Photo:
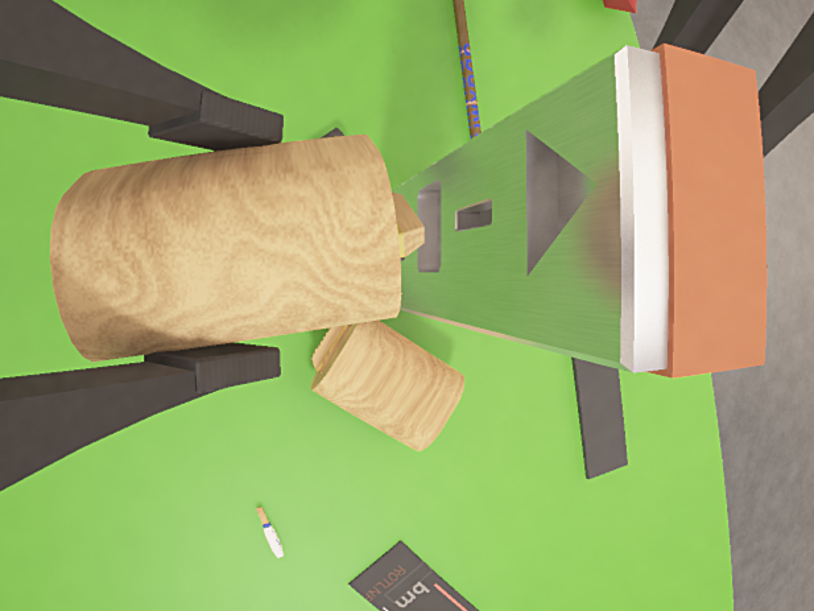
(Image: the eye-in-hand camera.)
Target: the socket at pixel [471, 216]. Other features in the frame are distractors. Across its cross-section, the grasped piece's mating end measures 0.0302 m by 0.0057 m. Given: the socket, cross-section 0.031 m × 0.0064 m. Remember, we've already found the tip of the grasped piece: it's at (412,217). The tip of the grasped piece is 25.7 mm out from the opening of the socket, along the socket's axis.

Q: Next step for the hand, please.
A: Swing the grasped piece's rear end 8.2 degrees toward the top of the picture, pivoting on its tip. Roll it 25.8 degrees anticlockwise, as seen from its rear end. Shift the grasped piece 1 mm toward the top of the picture and 30 mm further from the camera. Then push it straight in.
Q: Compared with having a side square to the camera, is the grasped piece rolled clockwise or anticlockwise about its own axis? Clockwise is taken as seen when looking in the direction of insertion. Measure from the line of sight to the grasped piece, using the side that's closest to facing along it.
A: Clockwise
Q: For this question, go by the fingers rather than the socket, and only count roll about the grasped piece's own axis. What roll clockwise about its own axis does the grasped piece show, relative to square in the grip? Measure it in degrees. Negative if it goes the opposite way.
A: 25.9
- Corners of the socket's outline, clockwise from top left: (455,211), (491,199), (491,223), (455,230)
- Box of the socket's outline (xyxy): [455, 199, 491, 230]
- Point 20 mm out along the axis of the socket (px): (406,214)
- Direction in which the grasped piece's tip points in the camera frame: [0.94, -0.14, 0.33]
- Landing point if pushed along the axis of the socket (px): (513,220)
